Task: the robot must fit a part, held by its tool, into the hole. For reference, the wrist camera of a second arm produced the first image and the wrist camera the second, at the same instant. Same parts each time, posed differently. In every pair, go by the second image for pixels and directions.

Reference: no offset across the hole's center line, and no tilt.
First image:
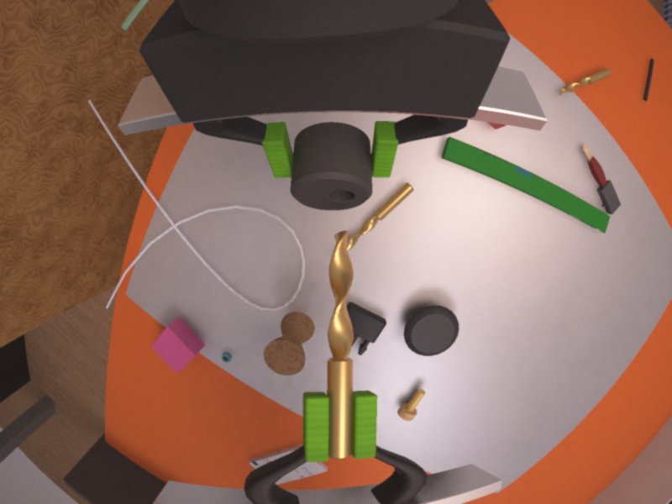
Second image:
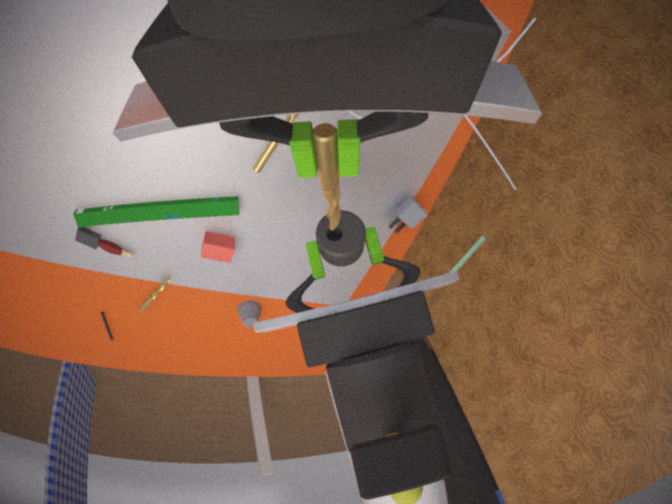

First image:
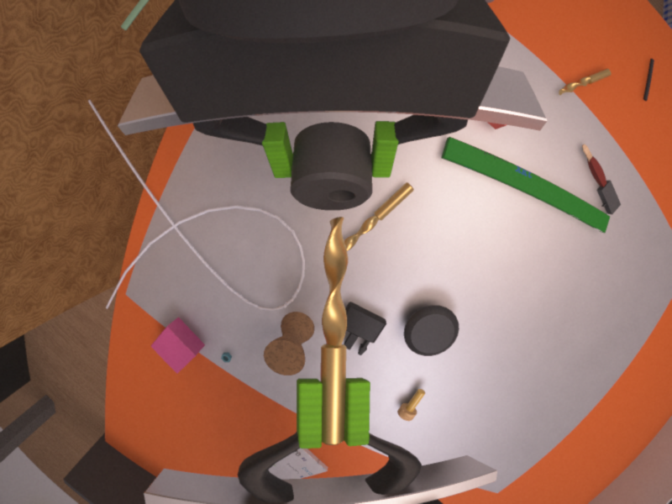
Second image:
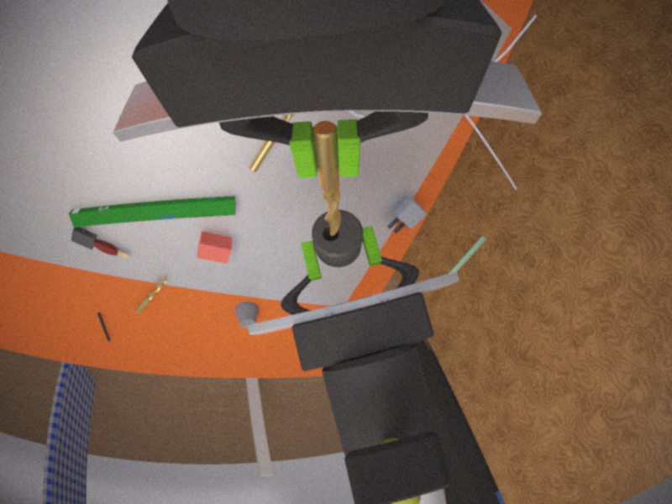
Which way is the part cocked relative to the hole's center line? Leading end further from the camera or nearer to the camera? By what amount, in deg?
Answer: nearer, 3°

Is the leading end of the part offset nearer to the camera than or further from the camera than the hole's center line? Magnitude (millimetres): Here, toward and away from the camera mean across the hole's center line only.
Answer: nearer, 1.9 mm

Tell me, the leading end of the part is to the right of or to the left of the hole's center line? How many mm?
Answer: right, 2.0 mm

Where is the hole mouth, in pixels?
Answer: (330, 233)

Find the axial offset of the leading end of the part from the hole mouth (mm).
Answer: 10.8 mm

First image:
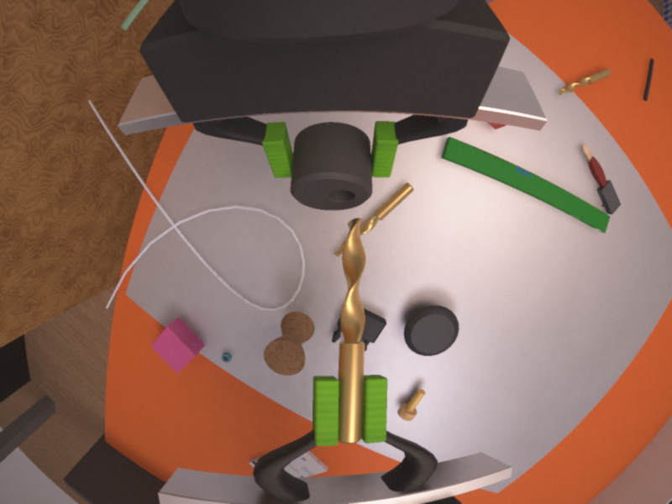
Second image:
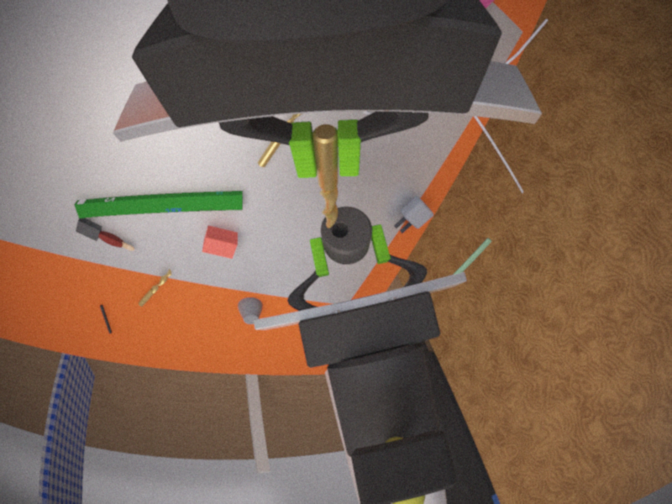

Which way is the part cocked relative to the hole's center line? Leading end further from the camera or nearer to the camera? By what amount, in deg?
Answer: further, 2°

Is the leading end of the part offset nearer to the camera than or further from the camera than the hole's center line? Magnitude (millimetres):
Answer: further, 2.1 mm

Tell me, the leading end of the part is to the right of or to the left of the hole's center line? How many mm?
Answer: left, 5.4 mm

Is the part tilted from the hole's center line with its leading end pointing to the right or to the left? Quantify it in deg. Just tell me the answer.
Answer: left, 1°

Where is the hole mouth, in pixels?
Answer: (340, 229)

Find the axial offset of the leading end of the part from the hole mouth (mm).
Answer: 9.5 mm
